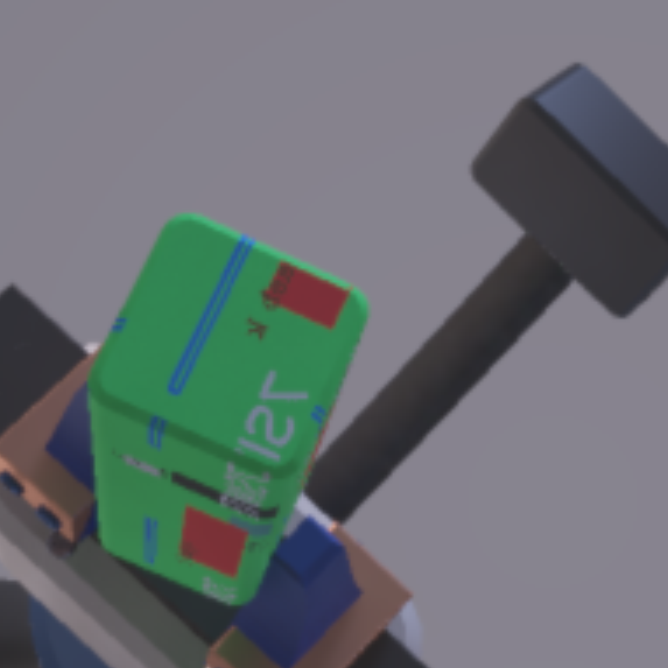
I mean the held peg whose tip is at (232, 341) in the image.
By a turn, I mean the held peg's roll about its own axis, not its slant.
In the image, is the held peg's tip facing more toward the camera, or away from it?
Toward
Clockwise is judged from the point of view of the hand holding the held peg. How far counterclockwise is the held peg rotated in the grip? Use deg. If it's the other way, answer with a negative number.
-20
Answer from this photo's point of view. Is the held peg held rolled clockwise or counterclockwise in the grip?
Counterclockwise
